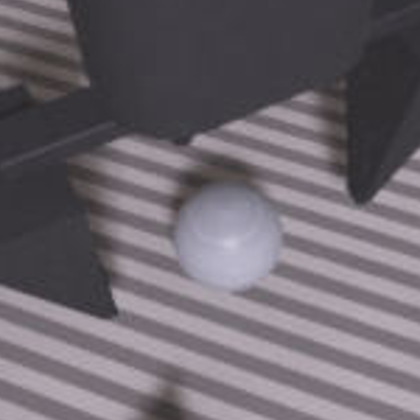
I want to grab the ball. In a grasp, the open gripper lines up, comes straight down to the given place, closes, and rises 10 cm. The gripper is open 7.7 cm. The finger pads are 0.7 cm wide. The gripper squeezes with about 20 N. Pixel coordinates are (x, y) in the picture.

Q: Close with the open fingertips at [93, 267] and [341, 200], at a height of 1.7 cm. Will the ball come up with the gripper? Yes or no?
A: Yes
